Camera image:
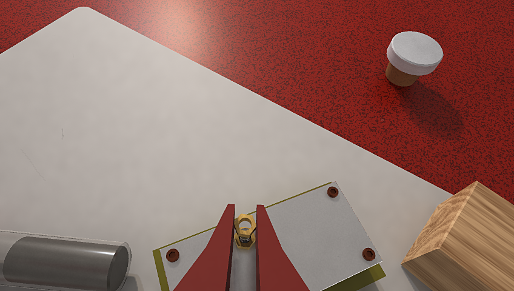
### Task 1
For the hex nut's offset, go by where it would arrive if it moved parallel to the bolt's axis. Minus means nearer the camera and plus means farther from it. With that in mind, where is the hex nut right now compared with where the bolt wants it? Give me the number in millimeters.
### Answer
+3 mm
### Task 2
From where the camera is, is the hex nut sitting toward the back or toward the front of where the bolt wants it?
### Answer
back
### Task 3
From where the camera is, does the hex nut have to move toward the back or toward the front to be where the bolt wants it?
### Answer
front
